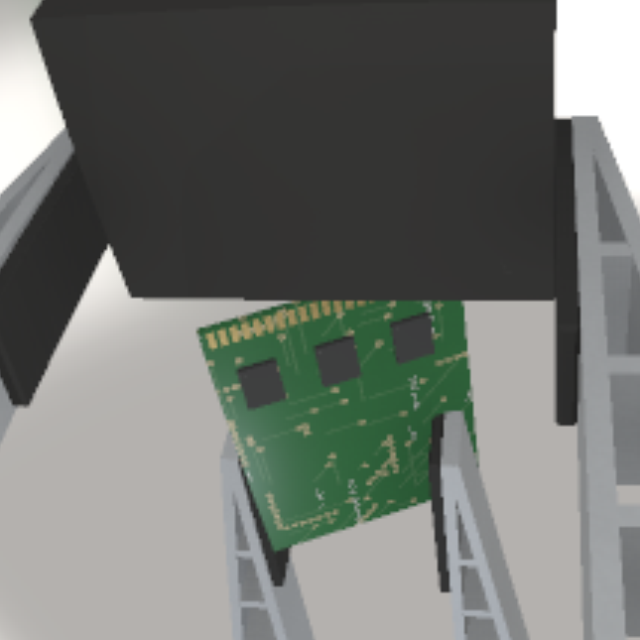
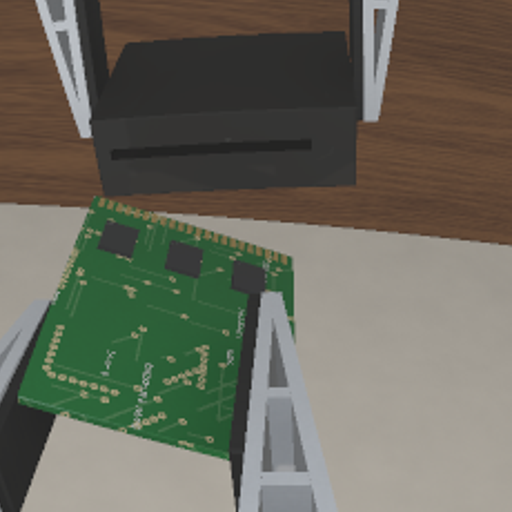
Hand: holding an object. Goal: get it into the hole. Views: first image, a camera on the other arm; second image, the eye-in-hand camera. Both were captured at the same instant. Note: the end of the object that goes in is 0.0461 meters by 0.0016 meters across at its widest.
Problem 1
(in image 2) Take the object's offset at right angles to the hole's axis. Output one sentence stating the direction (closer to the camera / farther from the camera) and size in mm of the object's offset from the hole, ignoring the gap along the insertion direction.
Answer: The object is 9.8 mm farther from the camera.
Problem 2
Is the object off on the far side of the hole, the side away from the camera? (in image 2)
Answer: Yes
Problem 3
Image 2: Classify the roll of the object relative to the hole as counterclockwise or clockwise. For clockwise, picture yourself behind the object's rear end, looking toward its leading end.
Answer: clockwise
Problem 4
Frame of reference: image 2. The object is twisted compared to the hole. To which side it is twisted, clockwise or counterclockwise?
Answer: Clockwise
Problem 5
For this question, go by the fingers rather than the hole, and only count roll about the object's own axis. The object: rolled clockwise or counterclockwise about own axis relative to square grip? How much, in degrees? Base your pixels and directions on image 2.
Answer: 24° clockwise
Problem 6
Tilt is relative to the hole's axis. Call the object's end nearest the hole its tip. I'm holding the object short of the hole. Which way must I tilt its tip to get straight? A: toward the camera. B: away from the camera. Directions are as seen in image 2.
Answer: A
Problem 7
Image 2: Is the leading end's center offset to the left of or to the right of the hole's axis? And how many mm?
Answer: 0.4 mm left
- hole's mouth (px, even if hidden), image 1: (320, 255)
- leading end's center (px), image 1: (328, 293)
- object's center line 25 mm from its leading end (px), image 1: (349, 392)
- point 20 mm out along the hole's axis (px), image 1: (339, 341)
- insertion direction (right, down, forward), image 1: [0.00, -0.73, -0.68]
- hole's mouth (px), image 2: (209, 148)
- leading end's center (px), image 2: (194, 228)
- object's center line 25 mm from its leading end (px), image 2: (182, 293)
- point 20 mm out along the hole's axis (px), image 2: (201, 195)
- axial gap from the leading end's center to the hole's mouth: 18.8 mm
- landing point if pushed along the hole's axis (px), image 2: (201, 183)
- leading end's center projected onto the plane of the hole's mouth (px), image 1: (311, 210)
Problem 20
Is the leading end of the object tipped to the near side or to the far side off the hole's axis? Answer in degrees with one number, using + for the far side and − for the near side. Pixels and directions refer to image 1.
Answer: 5
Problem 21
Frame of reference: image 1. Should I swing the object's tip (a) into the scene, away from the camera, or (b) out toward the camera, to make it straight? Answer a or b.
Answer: b
